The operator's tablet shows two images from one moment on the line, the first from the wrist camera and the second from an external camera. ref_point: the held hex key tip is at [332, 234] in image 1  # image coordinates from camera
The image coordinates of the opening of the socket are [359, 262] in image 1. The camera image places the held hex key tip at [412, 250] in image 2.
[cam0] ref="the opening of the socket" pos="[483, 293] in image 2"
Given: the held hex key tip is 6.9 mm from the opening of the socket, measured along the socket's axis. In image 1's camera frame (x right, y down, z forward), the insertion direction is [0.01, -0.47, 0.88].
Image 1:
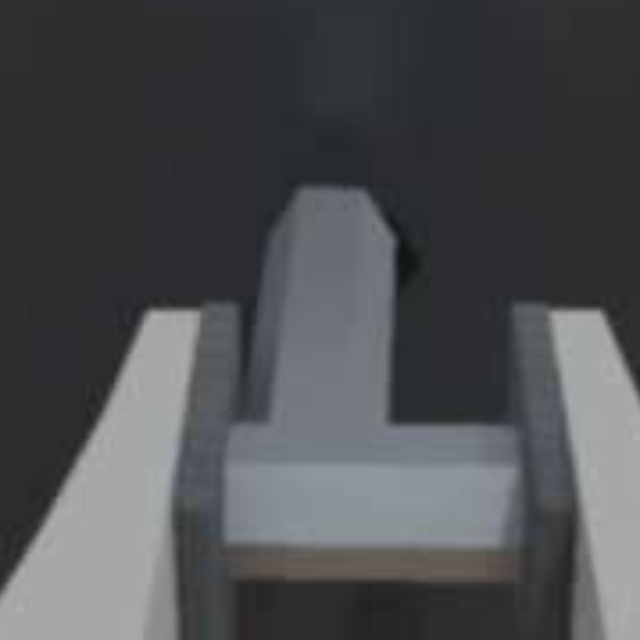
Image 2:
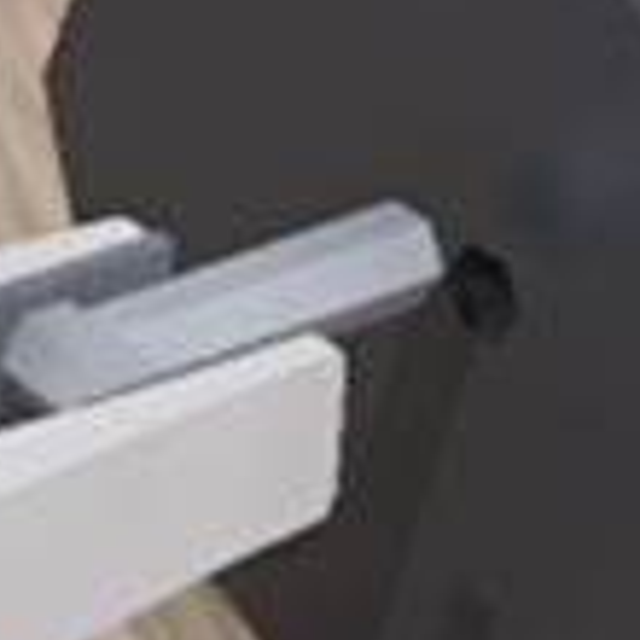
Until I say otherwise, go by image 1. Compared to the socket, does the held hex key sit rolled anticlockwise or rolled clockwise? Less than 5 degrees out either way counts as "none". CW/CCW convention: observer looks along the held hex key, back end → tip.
none
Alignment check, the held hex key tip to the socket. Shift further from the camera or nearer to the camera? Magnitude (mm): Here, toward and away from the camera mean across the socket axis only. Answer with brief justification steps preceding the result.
Image 1: tip at [332, 234], socket at [359, 262]
Image 2: tip at [412, 250], socket at [483, 293]
Let g be the gap along the axis, d the offset away from image 1's camera, and s the offset to the right in image 1
s ≈ -2.1 mm
In image 1 it looks -2.0 mm out along the axis: 0.43 g + 0.9 d + 0.01 s = -2.0
In image 2 it looks 4.5 mm out along the axis: 0.8 g + 0.38 d - 0.47 s = 4.5
Solving: g = 7.0 mm, d = -5.6 mm
Answer: 5.6 mm further
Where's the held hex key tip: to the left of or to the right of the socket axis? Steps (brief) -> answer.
Tip at [332, 234], socket at [359, 262]
Gap along the axis ≈ 6.9 mm
Pushed straight in, it lands at [334, 196]
Its miss has a component of 27.9 px to the left
Scale that way ≈ 13.0 px/mm
Offset = 27.9 / 13.0 = 2.1 mm
Answer: left
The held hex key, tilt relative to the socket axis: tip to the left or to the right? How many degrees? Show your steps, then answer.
Tip at [332, 234]
30 mm back along its center line: [312, 447]
If it were straight, that would be at [319, 440]
The difference has a component of 7.5 px to the left
At about 16.19 px/mm, that's 7.5 / 16.19 = 0.5 mm
Its back end leans asin(0.5 / 30) = 1° that way, so its tip points to the right
Answer: 1 degree right
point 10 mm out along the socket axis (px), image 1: [357, 321]
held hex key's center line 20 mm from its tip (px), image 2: [229, 317]
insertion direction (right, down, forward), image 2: [0.85, -0.34, 0.42]
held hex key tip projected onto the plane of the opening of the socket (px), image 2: [473, 228]
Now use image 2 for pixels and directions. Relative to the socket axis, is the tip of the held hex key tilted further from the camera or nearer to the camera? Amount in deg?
1 degree nearer
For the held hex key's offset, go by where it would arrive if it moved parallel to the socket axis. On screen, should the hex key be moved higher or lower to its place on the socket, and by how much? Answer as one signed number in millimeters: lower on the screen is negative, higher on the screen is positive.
-5.6 mm
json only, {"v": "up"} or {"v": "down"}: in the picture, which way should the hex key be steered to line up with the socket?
{"v": "down"}
